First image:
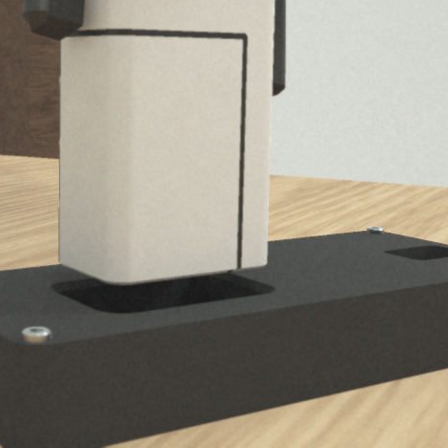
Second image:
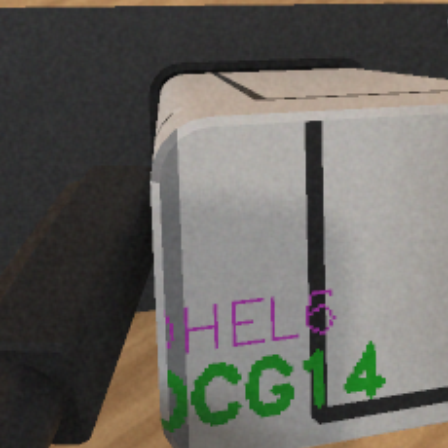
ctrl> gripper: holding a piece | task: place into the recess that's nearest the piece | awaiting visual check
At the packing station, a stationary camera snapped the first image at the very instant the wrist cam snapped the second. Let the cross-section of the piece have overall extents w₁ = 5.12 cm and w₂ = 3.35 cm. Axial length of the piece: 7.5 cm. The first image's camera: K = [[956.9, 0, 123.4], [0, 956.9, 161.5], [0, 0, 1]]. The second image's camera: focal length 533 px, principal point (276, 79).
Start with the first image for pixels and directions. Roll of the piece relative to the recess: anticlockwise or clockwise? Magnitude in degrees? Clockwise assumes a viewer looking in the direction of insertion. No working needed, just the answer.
0°

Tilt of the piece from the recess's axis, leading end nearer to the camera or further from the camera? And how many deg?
0°
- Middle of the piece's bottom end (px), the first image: (162, 264)
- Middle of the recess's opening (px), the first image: (162, 287)
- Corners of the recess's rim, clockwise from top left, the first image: (48, 285), (202, 266), (277, 290), (113, 313)
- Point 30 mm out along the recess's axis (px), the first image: (164, 178)
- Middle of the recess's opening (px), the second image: (266, 137)
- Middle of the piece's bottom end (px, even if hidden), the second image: (271, 141)
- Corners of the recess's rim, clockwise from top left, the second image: (156, 71), (364, 64), (366, 196), (162, 214)
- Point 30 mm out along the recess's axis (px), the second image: (295, 163)
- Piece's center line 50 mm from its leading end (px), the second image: (338, 202)
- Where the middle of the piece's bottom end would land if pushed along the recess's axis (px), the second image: (266, 137)
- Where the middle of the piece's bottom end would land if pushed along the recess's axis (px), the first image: (162, 287)
